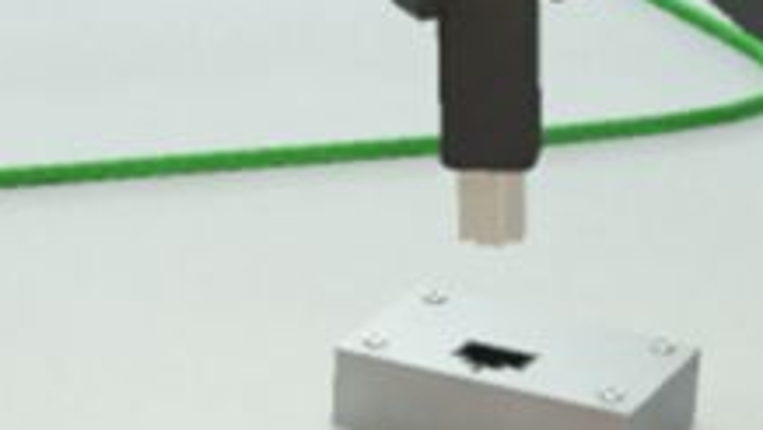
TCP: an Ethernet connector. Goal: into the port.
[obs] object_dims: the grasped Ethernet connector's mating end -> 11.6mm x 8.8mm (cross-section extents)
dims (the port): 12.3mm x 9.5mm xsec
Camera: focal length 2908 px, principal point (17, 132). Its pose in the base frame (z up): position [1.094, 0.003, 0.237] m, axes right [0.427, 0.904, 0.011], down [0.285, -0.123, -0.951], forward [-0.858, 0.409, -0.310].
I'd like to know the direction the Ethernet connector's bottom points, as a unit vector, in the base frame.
[0.02, 0.09, -1.00]
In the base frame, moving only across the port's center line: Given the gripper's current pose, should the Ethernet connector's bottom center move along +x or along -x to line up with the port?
+x
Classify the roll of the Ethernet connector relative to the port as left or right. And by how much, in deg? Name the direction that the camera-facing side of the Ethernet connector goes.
16.0° right
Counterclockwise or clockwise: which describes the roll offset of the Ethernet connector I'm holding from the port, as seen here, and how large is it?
Counterclockwise, 16.0°.
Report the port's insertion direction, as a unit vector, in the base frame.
[0.00, 0.00, -1.00]
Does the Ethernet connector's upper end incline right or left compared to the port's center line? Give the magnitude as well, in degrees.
4.5° left
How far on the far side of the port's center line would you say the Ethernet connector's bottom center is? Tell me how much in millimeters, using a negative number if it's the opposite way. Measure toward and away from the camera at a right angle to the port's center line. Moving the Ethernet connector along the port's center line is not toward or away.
+0.6
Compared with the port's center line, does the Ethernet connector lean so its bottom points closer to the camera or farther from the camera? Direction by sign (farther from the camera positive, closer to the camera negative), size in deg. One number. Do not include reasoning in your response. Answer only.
+2.2
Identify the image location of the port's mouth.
(494, 355)
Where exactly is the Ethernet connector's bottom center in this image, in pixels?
(493, 236)
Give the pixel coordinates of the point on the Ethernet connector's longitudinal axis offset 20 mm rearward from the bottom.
(490, 132)
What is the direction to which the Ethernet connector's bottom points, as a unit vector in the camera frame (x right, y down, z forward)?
[0.07, 0.94, 0.33]
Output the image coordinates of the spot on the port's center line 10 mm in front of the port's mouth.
(498, 304)
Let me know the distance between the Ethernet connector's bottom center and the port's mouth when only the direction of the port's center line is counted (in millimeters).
23.0
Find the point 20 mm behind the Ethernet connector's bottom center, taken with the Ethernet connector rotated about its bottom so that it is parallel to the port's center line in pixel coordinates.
(499, 131)
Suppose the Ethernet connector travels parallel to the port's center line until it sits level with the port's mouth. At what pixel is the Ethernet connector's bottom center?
(485, 353)
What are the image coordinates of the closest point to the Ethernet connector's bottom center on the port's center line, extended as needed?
(502, 238)
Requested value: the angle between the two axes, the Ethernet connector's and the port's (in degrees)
5.0
